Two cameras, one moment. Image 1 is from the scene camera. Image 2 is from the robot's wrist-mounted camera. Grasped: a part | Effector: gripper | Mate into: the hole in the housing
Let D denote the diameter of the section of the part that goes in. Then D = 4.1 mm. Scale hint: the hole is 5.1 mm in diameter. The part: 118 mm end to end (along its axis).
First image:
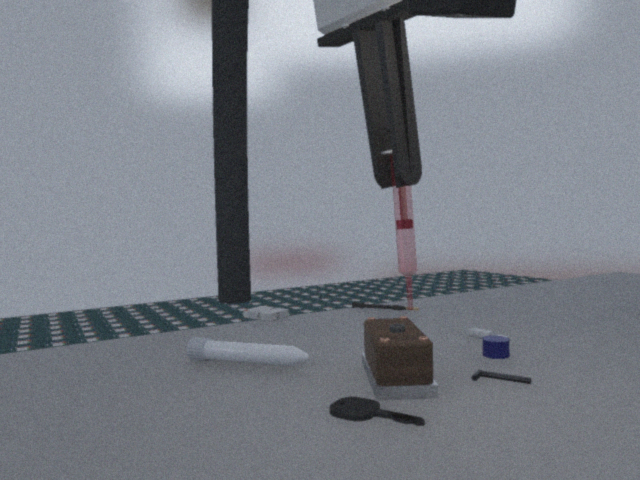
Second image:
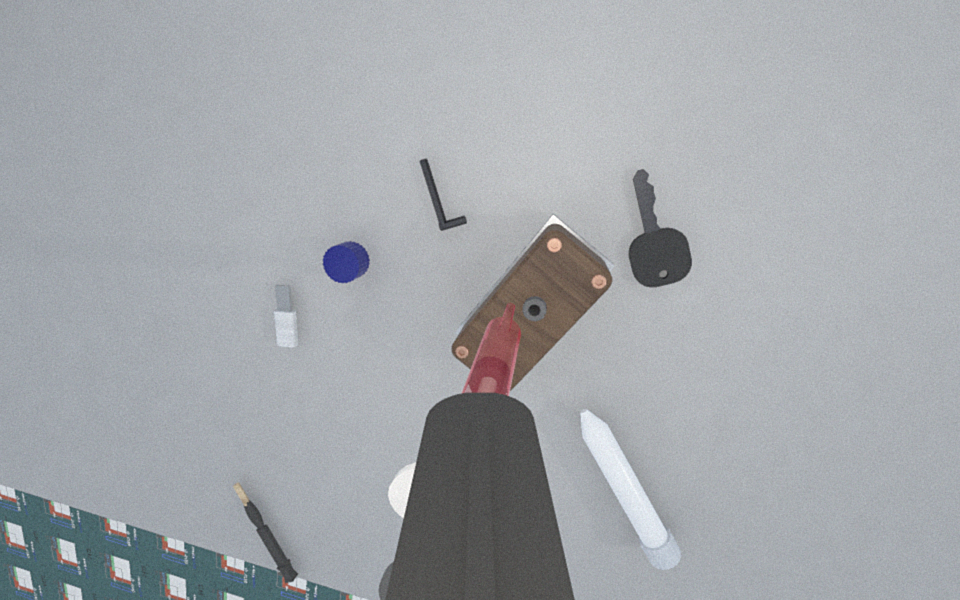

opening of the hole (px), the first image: (397, 325)
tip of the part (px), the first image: (410, 309)
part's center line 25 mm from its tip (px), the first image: (408, 270)
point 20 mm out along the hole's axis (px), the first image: (396, 294)
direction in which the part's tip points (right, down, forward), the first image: [0.07, 1.00, 0.00]
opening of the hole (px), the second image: (534, 310)
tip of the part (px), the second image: (510, 306)
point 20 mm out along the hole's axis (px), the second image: (531, 326)
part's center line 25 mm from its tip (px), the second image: (503, 333)
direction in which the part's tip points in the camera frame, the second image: [0.17, -0.35, 0.92]
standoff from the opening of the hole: 0.9 cm
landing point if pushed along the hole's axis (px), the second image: (513, 299)
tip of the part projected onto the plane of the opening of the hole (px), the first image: (411, 323)
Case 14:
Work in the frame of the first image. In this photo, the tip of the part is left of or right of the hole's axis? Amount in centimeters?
right, 0.9 cm
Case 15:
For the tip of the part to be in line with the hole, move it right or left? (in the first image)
left
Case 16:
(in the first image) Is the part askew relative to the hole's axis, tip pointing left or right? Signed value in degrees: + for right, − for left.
2.9
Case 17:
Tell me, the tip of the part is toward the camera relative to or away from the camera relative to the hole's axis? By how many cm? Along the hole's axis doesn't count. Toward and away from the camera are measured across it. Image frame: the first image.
away, 0.4 cm
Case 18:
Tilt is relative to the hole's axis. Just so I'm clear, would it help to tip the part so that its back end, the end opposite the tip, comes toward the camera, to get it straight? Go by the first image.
Yes
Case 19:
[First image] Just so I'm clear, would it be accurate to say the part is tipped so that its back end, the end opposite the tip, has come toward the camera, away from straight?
No
